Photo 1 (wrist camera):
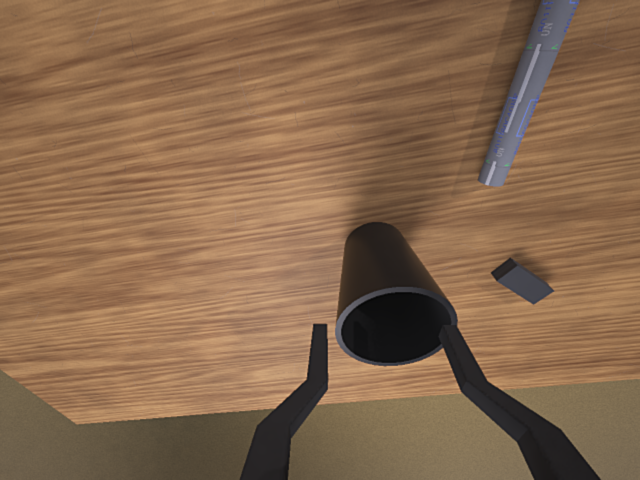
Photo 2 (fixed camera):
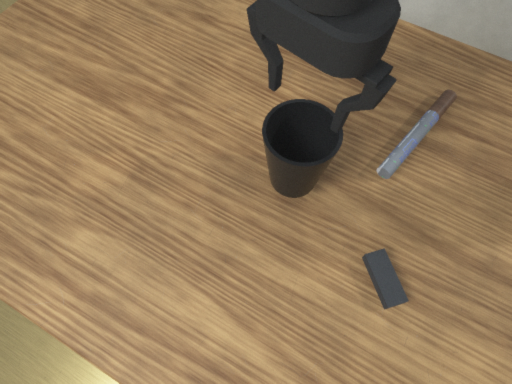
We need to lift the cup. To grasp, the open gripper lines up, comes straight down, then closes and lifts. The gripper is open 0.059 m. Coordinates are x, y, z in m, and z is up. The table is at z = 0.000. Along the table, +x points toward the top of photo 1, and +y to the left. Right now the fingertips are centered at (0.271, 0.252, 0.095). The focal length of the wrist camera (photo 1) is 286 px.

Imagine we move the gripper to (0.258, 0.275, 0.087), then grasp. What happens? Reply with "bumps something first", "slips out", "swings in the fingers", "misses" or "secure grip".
misses
